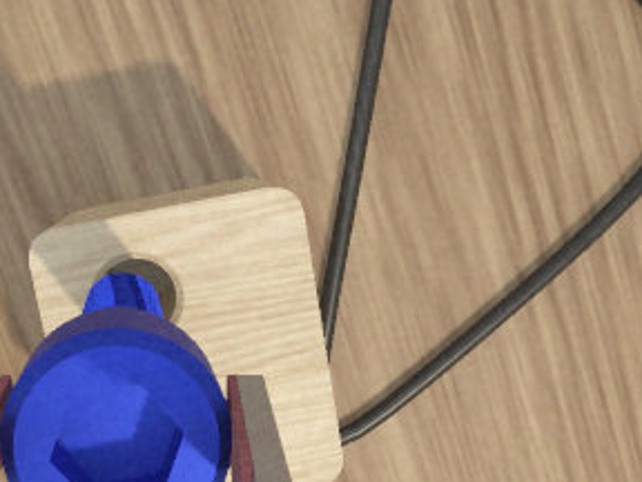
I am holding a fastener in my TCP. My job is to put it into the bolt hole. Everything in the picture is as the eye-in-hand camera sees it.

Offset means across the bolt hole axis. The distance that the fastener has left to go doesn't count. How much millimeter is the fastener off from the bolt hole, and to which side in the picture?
3.5 mm to the left
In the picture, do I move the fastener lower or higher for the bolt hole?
Move it higher in the picture.
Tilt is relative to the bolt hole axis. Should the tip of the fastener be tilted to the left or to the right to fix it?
The tip should be tilted to the right.
